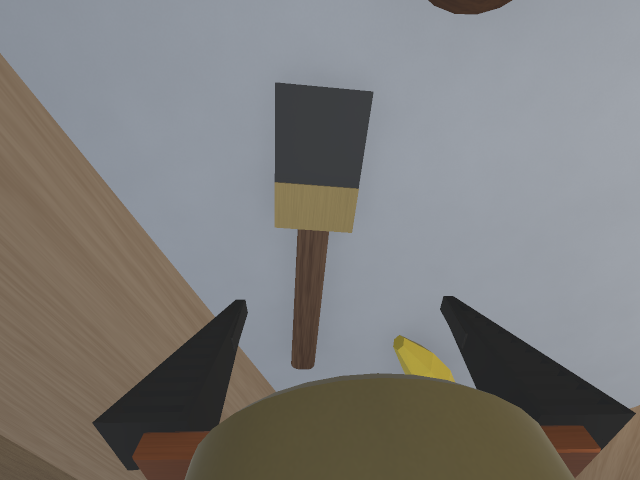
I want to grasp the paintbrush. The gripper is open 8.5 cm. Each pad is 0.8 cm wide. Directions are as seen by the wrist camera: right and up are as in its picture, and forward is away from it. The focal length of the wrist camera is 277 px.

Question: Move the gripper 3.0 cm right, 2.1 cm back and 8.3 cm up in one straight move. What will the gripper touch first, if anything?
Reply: Nothing
